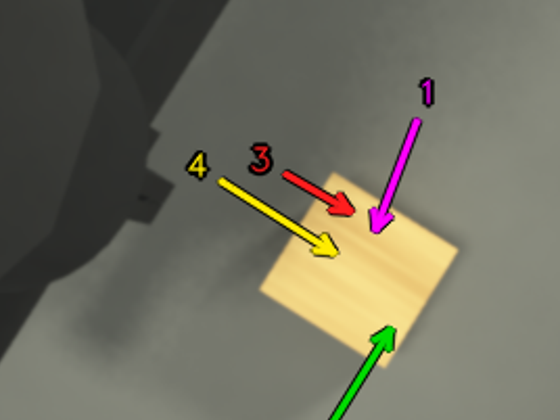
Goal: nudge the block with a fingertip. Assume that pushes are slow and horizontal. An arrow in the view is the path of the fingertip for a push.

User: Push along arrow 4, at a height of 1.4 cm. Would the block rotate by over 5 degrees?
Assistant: No.
